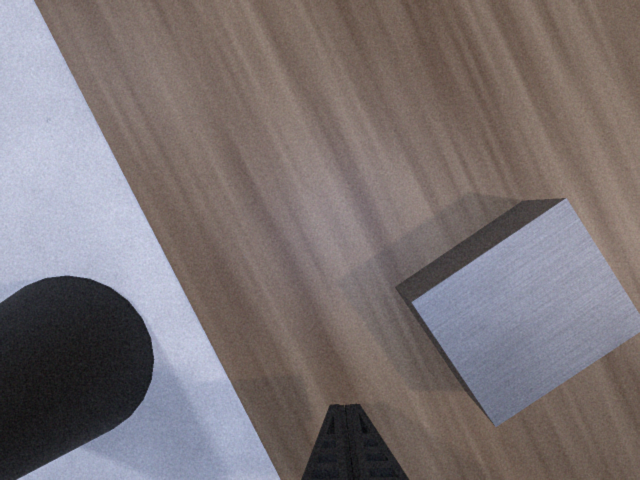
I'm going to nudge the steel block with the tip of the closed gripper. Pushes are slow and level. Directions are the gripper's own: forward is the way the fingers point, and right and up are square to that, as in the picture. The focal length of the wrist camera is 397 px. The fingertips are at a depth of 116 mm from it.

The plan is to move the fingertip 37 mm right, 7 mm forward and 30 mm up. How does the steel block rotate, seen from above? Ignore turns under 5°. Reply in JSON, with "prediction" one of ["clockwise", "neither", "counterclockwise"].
{"prediction": "clockwise"}

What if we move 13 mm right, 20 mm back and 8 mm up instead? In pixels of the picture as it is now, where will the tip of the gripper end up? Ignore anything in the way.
(407, 461)

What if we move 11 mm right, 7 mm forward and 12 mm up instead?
(379, 376)

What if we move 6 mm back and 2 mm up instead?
(346, 436)

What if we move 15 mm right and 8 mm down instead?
(395, 446)
